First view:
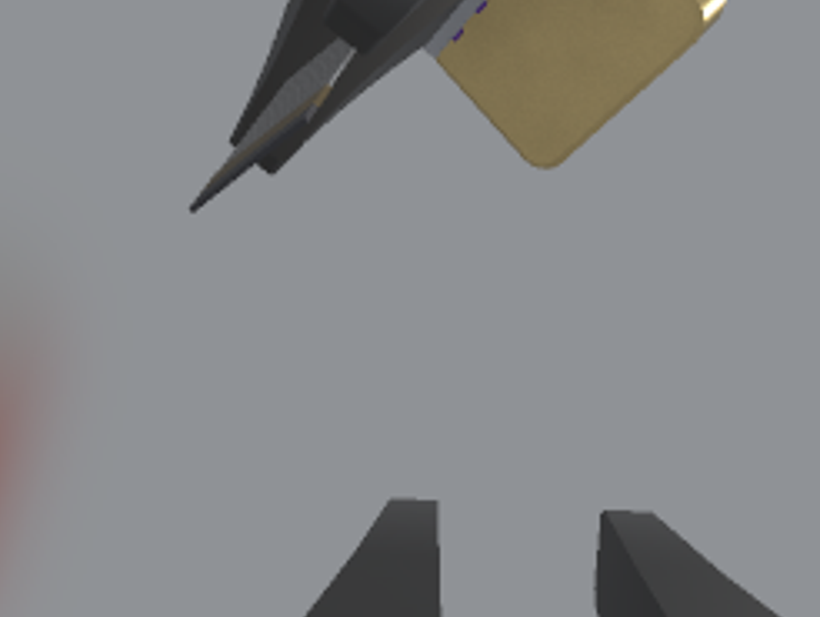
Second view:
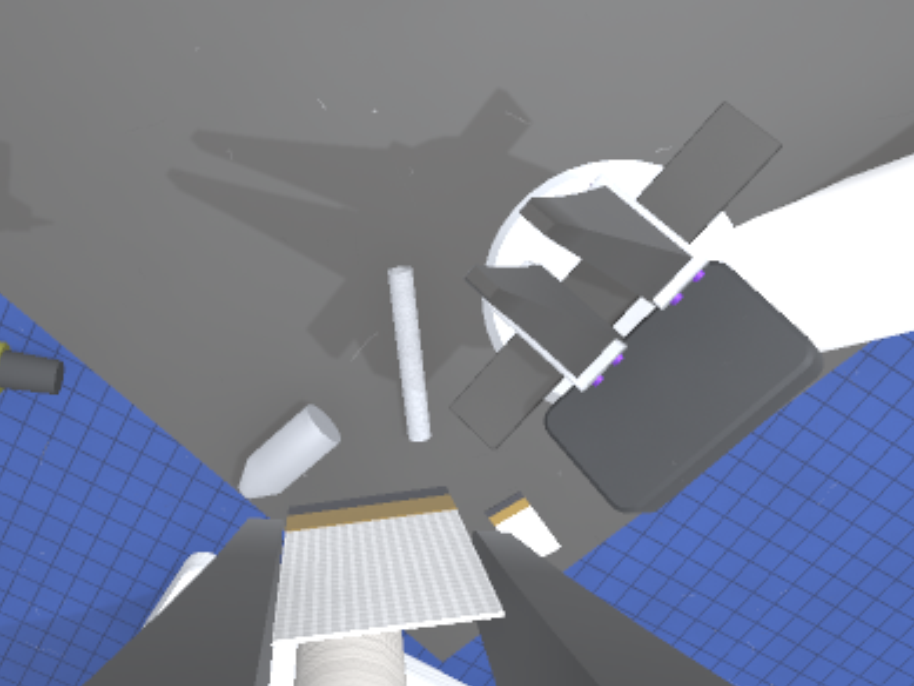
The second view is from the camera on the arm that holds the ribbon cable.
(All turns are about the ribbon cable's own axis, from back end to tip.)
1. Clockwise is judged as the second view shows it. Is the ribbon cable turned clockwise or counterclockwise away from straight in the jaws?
counterclockwise

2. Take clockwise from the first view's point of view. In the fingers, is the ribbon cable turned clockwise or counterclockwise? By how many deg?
11° clockwise

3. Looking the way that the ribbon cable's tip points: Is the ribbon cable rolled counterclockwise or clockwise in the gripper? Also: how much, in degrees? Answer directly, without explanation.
11° counterclockwise
